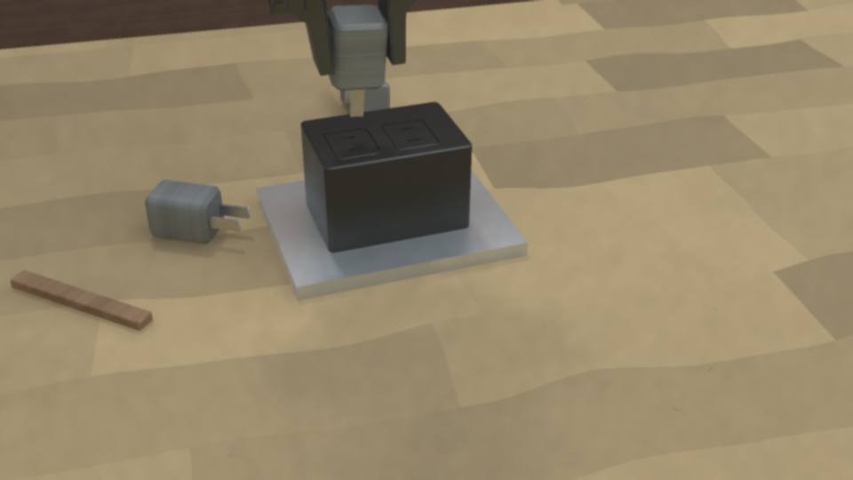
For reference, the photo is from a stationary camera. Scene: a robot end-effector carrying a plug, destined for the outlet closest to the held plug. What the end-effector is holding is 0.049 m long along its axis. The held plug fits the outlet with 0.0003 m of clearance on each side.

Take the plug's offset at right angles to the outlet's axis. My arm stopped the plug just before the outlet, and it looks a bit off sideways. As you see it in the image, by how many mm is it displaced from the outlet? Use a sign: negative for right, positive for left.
-2 mm
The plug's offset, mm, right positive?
2 mm
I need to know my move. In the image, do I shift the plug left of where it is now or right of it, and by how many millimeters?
Left of it, 2 mm
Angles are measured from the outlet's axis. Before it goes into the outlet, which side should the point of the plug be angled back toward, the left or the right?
It should be angled back toward the right.
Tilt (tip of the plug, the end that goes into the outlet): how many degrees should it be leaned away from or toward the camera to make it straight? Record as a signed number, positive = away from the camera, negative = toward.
-3°
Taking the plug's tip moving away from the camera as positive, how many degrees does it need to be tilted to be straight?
-3°
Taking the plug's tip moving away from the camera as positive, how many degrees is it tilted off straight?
3°
